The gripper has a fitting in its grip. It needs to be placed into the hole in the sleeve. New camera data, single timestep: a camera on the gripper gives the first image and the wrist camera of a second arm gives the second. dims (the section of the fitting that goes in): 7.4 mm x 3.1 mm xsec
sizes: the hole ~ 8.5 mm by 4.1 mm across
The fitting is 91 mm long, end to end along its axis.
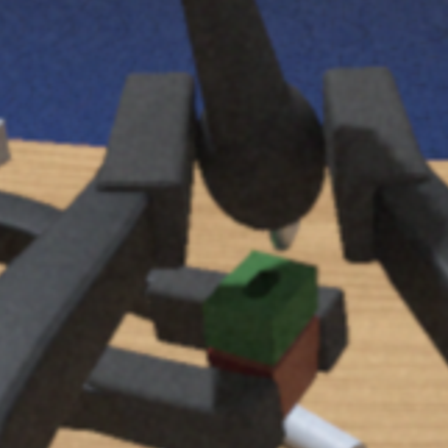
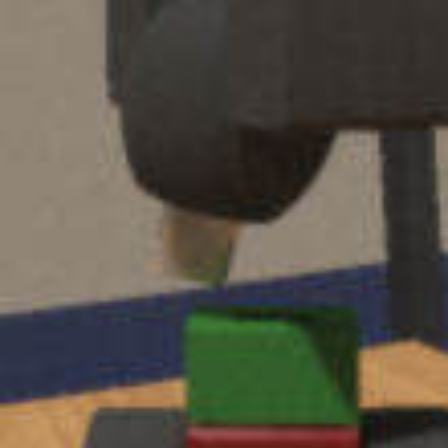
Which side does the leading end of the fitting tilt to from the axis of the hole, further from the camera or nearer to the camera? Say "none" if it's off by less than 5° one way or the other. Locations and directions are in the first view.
further
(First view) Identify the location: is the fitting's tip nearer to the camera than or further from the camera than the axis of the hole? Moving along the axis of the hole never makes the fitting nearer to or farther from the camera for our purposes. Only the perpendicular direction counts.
further
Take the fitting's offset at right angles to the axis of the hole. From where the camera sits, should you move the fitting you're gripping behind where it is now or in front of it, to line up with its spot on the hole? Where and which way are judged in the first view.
In front
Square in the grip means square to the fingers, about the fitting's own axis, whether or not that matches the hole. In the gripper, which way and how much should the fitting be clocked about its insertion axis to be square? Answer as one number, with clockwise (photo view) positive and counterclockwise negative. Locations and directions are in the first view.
-20°
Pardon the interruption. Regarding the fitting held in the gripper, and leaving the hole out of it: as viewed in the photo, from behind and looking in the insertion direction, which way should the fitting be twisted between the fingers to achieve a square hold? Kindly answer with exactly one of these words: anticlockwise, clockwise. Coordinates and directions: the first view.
anticlockwise
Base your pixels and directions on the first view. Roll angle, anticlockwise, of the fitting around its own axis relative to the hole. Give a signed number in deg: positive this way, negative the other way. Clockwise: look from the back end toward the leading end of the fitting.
+7
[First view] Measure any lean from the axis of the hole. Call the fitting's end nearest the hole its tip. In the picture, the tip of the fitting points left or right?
right
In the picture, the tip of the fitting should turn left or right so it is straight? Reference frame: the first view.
left
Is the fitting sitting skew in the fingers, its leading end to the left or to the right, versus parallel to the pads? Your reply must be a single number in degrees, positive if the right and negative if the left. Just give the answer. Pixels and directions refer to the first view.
+12
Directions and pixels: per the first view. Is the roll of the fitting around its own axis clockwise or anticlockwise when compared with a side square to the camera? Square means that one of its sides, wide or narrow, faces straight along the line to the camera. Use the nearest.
clockwise
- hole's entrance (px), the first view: (262, 283)
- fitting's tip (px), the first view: (286, 235)
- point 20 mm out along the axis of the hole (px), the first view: (259, 166)
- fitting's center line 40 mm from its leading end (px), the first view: (222, 16)
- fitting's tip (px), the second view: (187, 274)
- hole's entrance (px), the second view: (273, 317)
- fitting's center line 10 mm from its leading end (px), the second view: (213, 172)
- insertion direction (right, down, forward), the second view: [0.00, 1.00, 0.09]
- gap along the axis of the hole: 4 mm
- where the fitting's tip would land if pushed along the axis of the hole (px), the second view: (187, 316)
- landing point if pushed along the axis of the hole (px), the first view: (287, 257)
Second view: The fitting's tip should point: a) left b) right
b
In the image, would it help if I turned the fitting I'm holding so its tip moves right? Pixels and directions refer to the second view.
Yes
